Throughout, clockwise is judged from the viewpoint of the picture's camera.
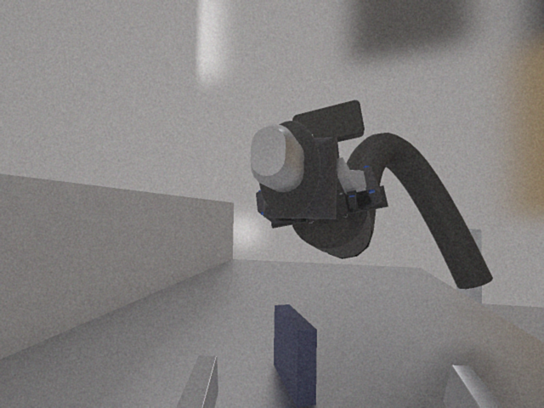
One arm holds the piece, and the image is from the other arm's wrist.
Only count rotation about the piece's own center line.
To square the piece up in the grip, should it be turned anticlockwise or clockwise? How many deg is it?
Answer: anticlockwise, 12 deg

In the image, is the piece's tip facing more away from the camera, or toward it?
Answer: toward

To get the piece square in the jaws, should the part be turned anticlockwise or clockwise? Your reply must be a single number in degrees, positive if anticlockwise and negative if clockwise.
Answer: +12
